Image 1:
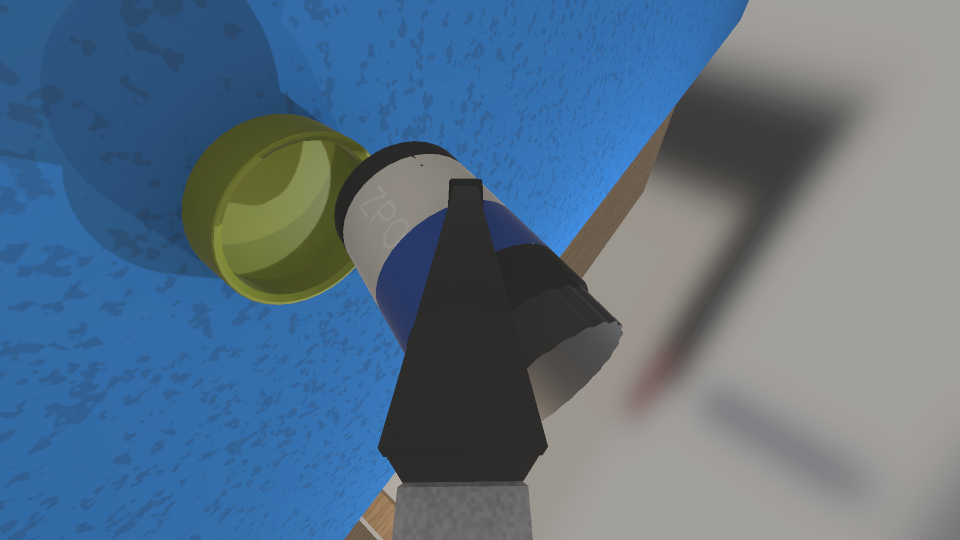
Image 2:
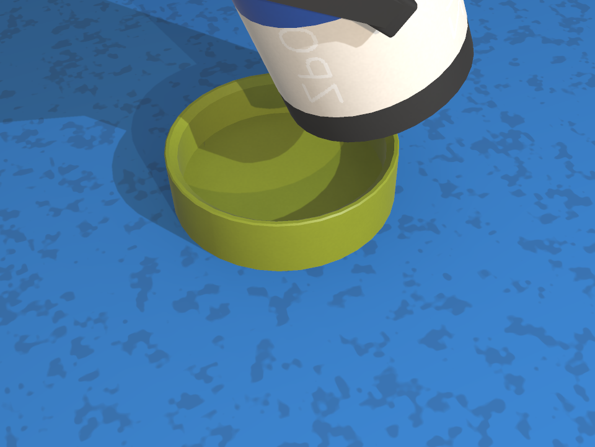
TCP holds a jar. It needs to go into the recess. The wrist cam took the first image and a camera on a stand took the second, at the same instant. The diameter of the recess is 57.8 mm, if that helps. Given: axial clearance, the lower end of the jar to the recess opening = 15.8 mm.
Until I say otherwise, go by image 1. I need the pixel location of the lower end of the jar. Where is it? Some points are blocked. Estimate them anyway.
[402, 204]
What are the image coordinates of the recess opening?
[314, 225]
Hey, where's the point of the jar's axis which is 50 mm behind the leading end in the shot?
[474, 296]
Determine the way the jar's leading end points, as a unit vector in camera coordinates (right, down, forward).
[-0.53, -0.64, 0.55]
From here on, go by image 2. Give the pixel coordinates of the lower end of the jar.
[378, 75]
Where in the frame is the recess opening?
[281, 139]
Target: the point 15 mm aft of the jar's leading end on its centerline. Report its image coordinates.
[362, 31]
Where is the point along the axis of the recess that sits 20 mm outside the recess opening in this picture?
[278, 79]
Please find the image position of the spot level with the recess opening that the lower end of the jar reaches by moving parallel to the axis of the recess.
[374, 122]
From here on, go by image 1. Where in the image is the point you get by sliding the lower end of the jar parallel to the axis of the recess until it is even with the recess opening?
[373, 187]
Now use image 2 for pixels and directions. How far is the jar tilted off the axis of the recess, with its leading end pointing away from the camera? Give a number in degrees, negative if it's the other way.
5
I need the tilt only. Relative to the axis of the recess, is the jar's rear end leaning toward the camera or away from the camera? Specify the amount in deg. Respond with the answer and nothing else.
Toward, 5 degrees
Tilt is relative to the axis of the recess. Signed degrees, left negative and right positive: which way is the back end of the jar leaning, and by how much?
-19°
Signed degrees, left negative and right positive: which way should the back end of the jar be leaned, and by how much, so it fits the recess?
+19°
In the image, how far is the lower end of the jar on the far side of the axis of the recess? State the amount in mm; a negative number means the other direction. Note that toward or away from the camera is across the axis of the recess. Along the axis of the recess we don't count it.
8
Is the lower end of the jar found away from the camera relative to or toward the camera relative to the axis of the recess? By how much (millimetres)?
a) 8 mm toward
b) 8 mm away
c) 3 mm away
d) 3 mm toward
b
